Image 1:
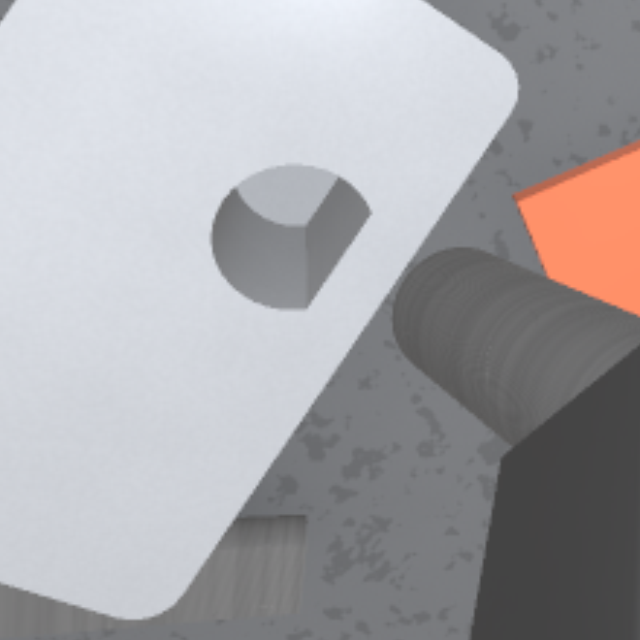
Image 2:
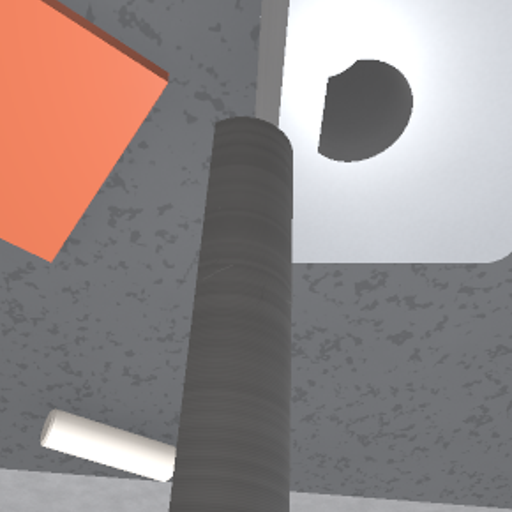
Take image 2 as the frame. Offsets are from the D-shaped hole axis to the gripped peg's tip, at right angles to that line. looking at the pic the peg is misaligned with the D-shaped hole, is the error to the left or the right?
to the left
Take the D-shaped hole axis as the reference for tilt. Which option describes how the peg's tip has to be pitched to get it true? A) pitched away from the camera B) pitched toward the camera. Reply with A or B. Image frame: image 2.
A
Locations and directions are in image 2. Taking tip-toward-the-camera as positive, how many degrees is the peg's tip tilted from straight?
11 degrees
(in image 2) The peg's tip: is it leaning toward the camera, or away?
toward
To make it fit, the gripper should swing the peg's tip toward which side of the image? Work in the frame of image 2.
Left
